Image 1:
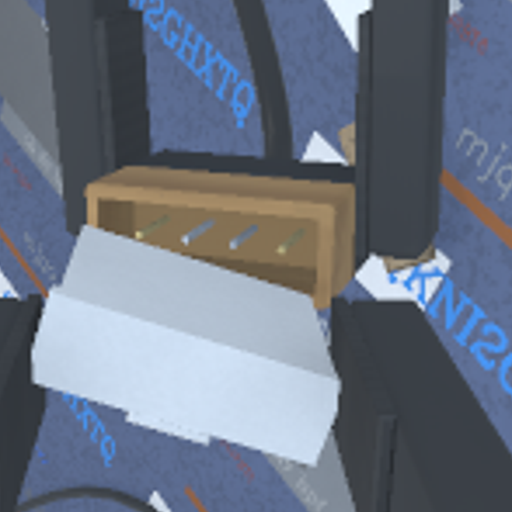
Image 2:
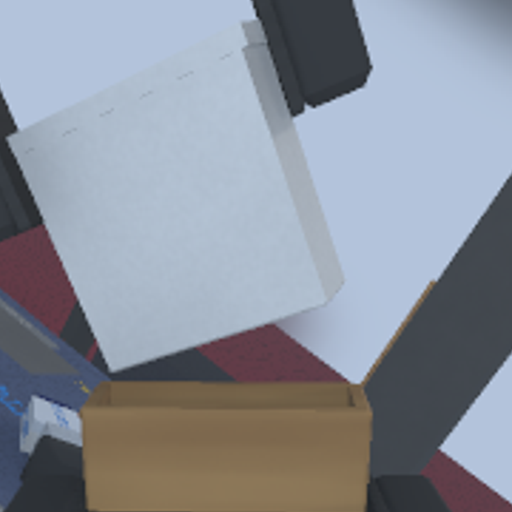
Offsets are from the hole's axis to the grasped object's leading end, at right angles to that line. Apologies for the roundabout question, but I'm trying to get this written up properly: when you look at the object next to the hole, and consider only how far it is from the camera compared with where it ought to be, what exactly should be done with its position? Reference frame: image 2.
Move it closer to the camera

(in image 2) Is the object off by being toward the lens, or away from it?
Away from the lens, 4.0 mm.

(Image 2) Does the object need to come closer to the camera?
Yes.

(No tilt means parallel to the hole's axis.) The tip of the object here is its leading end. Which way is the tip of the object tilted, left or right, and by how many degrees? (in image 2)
Right, 21 degrees

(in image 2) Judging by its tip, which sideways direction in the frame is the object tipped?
Right

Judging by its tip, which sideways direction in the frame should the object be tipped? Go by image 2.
Left
